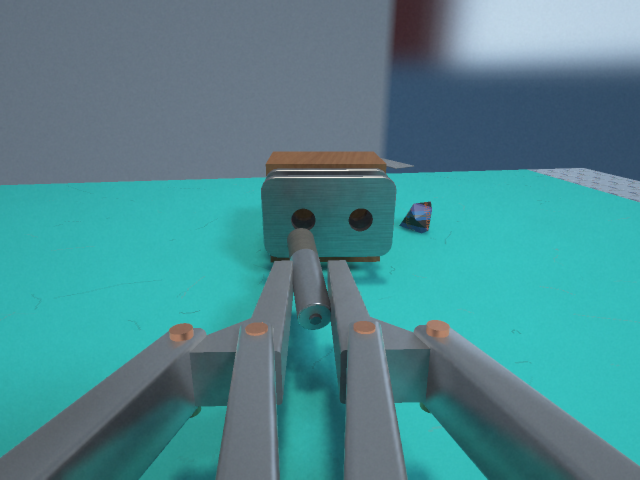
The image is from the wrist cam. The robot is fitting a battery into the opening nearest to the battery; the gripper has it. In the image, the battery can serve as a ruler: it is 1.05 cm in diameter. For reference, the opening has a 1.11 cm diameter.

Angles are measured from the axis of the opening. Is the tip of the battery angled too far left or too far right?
Too far left

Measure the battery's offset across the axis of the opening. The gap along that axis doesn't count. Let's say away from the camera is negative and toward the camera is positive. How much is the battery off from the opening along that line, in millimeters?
+0.8 mm

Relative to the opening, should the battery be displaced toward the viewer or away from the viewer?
Away from the viewer

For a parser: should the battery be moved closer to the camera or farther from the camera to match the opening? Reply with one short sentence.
It should be moved farther from the camera.

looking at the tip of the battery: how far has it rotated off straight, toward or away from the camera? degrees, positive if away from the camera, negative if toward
-9°

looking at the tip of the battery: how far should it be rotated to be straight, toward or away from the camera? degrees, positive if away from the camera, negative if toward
+9°

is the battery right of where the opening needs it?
no

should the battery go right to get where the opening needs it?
yes
